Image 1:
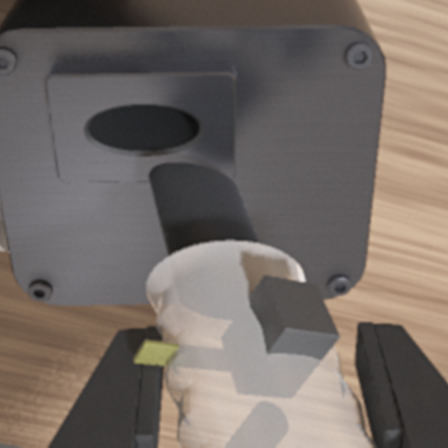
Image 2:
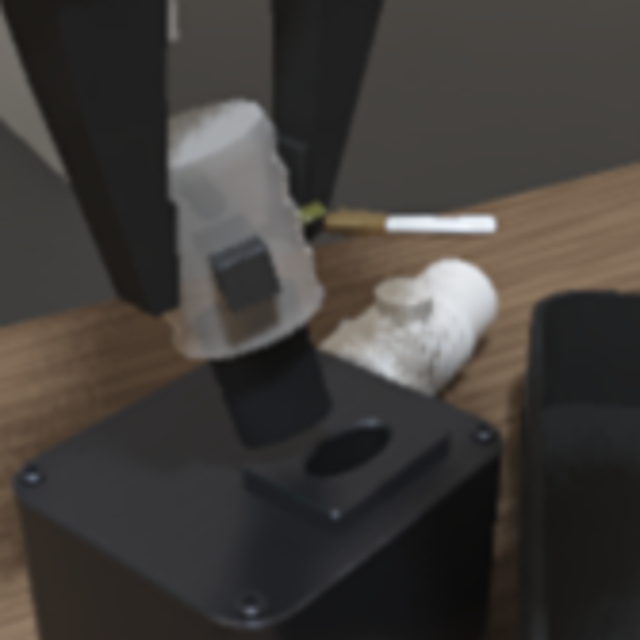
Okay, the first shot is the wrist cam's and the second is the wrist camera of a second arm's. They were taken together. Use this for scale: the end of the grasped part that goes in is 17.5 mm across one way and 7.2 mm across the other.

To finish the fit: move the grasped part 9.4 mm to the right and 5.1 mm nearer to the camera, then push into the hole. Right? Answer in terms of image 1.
Not yet. That move goes the wrong way. Swing the grasped part's back end 14° to the left and 5° nearer to the camera, pivoting on its tip. Roll it 28° anticlockwise, as seen from its back end. Shift the grasped part 9.4 mm to the left and 5.1 mm nearer to the camera. Then slide it straight in.
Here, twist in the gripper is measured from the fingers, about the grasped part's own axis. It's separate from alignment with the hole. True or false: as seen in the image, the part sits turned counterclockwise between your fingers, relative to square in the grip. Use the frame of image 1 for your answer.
False
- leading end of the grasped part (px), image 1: [193, 180]
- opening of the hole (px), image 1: [143, 130]
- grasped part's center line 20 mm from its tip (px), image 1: [222, 267]
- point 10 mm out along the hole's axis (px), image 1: [138, 162]
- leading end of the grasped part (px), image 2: [287, 426]
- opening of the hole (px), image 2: [348, 447]
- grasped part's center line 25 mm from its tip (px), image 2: [247, 310]
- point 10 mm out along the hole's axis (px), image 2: [348, 400]
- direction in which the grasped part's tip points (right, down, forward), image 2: [0.24, 0.75, 0.62]
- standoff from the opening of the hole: 6.4 mm
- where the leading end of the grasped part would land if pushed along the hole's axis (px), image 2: [288, 456]
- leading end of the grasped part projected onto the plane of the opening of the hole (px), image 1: [194, 159]
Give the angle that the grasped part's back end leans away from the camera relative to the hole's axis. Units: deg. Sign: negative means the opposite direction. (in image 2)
-6
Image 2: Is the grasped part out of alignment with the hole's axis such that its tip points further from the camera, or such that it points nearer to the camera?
further
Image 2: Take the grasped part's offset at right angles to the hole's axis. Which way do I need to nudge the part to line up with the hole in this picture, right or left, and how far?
Right, 10.5 mm
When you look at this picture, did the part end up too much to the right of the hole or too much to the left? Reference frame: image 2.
left
